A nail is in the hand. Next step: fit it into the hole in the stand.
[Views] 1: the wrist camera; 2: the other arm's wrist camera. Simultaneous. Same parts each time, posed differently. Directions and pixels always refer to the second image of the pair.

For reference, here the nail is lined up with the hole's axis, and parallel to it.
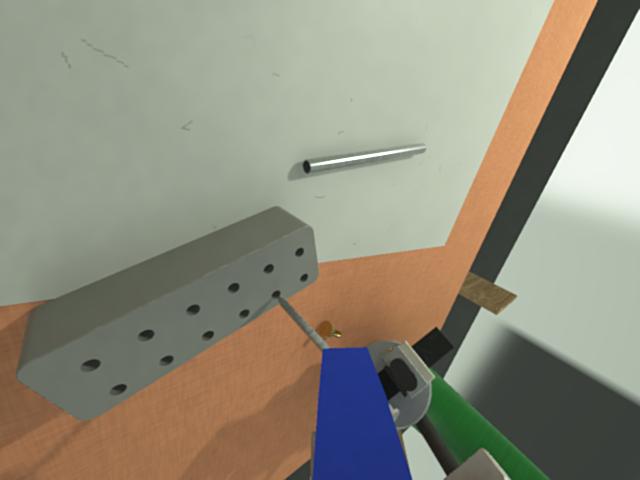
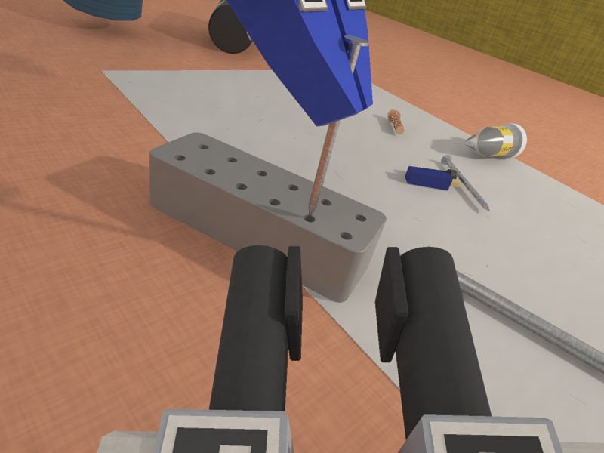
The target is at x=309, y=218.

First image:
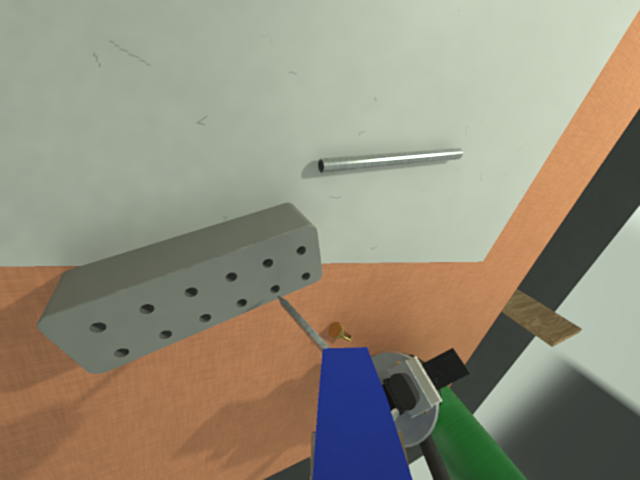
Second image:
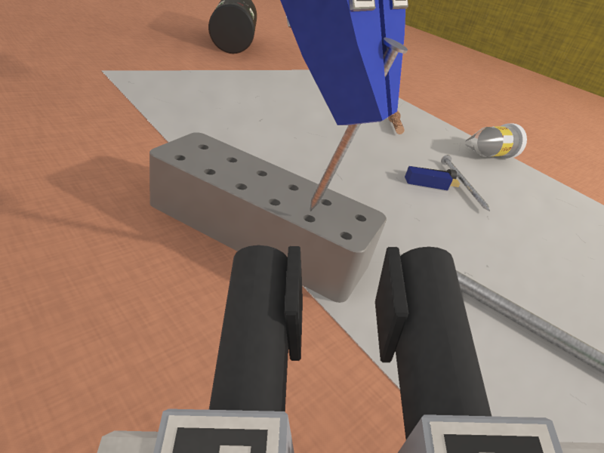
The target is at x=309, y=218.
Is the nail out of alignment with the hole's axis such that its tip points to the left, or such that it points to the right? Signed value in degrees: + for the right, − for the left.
-10
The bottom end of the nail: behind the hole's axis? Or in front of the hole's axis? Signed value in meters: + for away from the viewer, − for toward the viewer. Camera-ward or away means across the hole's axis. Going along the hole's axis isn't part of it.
-0.0010
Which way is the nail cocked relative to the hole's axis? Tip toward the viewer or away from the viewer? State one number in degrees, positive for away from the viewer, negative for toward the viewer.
3
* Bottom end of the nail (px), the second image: x=310, y=210
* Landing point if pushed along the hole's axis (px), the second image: x=308, y=219
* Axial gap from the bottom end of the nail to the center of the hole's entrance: 0.0048 m

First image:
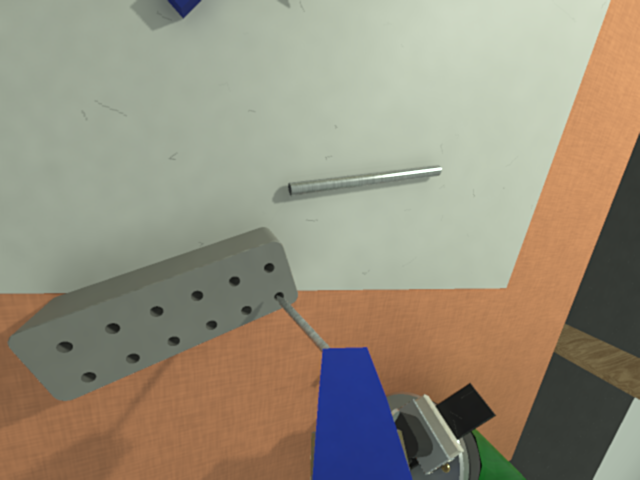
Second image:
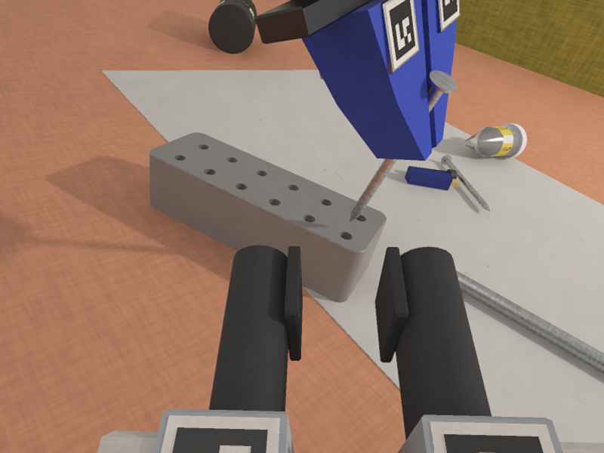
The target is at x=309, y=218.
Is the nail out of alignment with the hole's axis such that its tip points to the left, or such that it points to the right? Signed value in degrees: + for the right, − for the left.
-9
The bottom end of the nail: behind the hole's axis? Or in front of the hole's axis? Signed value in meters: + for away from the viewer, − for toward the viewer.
-0.0007
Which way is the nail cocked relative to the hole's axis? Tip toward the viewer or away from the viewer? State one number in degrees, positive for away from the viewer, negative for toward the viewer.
18
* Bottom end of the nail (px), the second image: x=349, y=221
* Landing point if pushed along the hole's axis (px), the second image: x=346, y=230
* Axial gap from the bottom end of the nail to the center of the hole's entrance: 0.0052 m

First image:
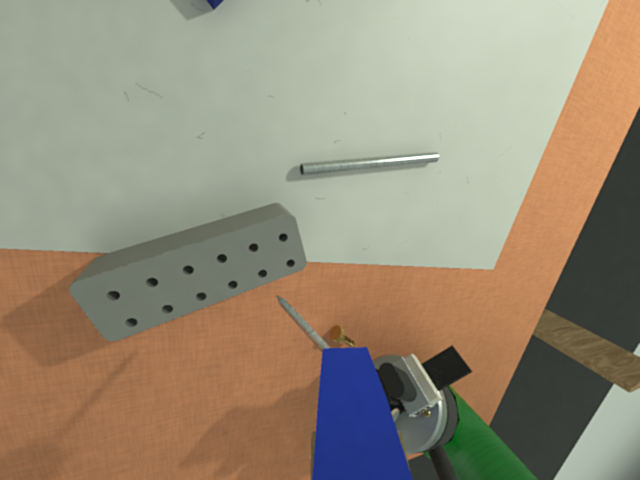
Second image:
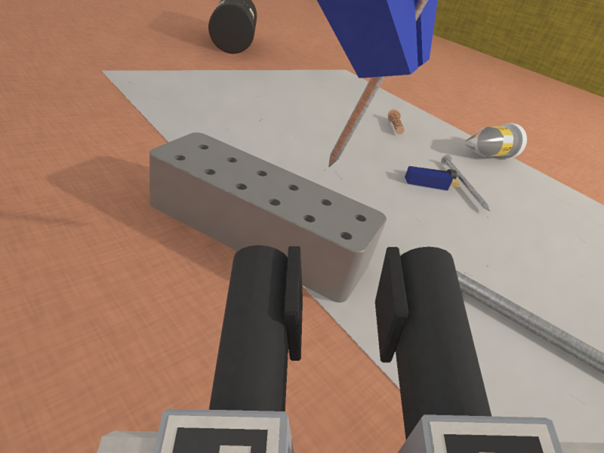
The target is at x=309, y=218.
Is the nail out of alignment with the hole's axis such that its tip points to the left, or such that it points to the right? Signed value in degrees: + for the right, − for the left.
-10
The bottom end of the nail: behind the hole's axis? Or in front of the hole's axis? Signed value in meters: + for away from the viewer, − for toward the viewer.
-0.0010
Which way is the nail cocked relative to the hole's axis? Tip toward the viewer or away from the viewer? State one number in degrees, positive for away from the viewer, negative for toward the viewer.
16
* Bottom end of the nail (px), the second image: x=329, y=166
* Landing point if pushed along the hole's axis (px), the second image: x=314, y=221
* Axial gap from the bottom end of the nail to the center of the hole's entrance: 0.0284 m

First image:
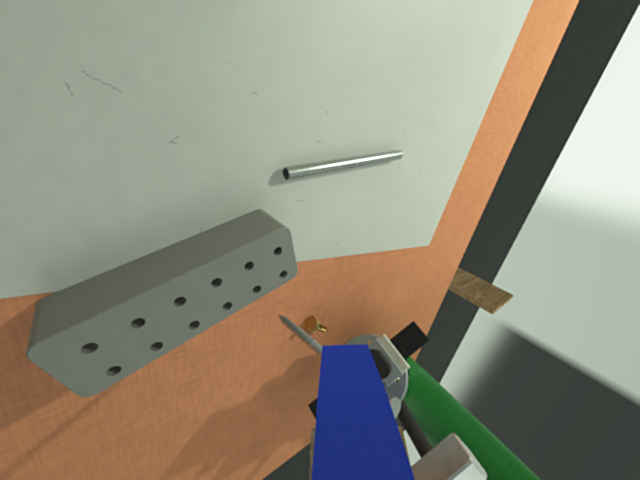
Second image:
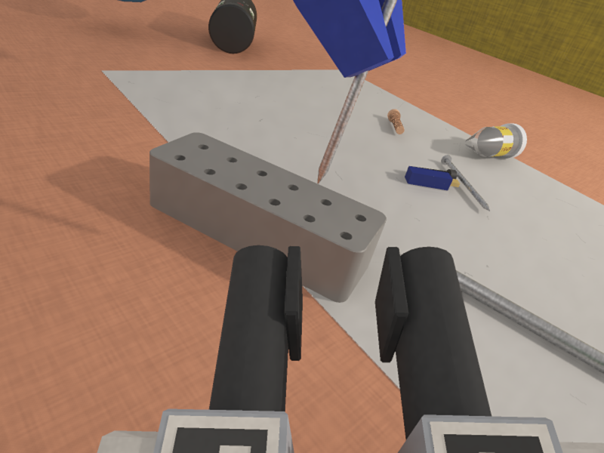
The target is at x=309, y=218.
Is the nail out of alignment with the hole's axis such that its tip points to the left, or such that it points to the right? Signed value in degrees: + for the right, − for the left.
-7
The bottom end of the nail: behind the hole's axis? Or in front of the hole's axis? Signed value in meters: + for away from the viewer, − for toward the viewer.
-0.0053
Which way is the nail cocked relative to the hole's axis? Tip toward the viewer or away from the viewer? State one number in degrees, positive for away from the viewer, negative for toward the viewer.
-12
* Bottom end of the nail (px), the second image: x=317, y=183
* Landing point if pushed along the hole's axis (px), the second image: x=307, y=224
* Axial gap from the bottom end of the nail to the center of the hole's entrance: 0.0216 m
